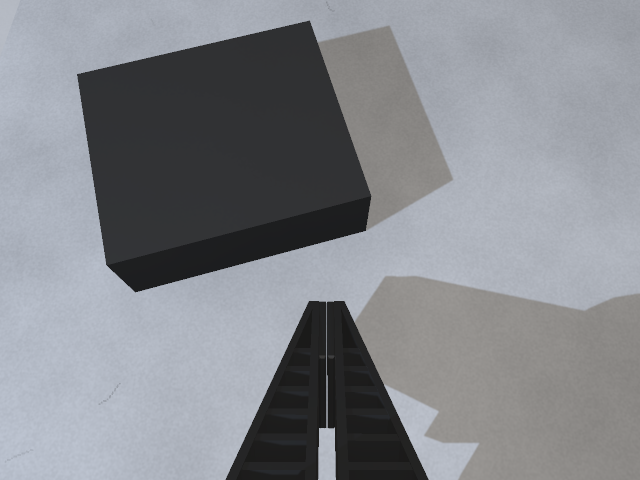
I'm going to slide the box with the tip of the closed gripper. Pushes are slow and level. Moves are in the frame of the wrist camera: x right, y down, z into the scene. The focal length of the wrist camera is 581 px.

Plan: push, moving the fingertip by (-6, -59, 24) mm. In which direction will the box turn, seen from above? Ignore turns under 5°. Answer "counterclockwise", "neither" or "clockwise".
counterclockwise

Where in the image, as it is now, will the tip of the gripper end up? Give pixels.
(305, 105)

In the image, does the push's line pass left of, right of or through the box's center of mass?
Right of it
